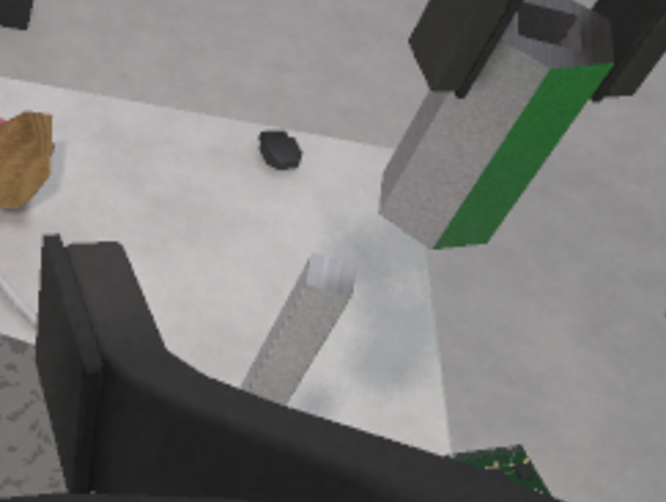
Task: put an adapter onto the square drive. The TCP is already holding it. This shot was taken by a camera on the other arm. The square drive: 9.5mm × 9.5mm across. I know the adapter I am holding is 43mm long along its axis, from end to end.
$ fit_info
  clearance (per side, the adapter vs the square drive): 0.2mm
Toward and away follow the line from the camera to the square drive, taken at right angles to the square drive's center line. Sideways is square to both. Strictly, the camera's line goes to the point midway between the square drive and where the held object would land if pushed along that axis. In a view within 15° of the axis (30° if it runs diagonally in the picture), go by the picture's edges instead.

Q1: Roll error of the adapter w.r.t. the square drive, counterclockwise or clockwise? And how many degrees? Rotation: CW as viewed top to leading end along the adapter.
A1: Counterclockwise, 1°
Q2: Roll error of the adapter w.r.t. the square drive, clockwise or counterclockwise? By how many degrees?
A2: Counterclockwise, 1°
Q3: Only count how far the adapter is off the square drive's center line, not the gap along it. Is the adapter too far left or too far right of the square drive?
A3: right
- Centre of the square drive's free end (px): [331, 274]
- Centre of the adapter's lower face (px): [432, 208]
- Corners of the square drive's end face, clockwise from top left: [311, 251], [356, 265], [352, 297], [306, 283]
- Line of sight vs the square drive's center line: 47°
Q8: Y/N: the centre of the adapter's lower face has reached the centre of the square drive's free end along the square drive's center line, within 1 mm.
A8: No
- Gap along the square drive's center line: 24.4 mm
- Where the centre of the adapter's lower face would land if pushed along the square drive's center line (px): [381, 290]
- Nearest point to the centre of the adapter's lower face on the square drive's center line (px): [379, 191]
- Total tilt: 0°
